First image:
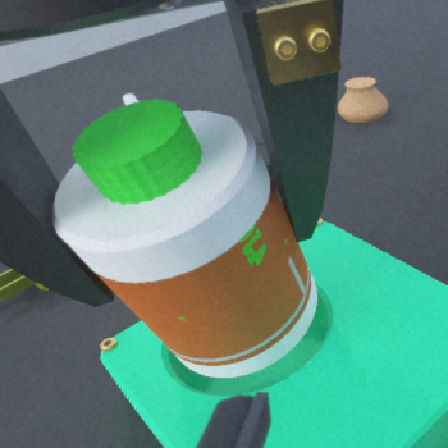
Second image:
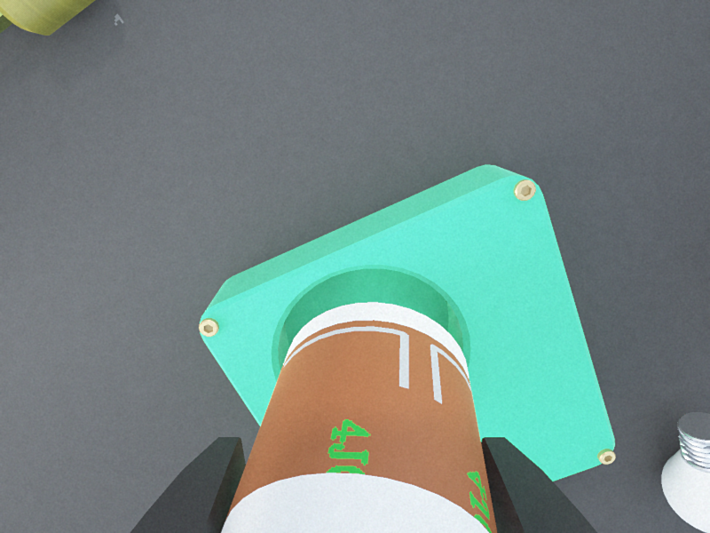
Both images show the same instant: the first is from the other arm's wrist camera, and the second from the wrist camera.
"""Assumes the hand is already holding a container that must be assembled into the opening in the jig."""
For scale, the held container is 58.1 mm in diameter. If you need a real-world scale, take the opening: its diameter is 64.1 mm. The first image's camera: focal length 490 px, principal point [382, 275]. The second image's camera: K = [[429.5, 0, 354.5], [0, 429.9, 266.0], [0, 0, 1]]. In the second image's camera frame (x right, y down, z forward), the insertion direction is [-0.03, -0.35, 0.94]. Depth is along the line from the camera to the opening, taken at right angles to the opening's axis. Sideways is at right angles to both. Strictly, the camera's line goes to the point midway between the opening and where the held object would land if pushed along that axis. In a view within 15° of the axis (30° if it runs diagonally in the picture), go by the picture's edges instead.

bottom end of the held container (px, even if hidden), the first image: [245, 312]
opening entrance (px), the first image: [248, 325]
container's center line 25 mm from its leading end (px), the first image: [219, 271]
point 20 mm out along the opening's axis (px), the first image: [235, 288]
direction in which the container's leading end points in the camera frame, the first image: [0.15, 0.62, 0.77]
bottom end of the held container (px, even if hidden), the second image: [375, 374]
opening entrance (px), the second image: [371, 358]
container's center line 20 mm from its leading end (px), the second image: [371, 423]
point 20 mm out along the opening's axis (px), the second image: [376, 395]
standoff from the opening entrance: 8 mm
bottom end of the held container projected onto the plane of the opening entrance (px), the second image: [373, 360]
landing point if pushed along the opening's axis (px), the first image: [250, 326]
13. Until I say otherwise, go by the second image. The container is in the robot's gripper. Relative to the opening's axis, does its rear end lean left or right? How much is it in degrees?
left, 9°
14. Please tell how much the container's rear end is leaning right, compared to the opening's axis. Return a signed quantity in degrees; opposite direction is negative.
-9
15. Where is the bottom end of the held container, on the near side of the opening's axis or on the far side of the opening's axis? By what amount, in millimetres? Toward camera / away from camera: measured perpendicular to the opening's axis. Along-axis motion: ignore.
far side, 1 mm
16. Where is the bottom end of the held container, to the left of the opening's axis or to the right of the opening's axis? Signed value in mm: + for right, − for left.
1
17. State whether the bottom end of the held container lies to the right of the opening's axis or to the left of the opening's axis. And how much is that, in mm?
right, 1 mm
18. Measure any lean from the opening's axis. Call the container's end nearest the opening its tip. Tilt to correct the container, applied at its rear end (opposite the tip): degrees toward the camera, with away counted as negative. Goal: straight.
7°
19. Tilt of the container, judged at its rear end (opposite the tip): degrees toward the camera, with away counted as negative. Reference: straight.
-7°
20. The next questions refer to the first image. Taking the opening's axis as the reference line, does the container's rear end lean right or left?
left
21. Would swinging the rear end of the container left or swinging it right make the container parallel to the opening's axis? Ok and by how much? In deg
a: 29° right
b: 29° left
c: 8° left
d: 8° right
d
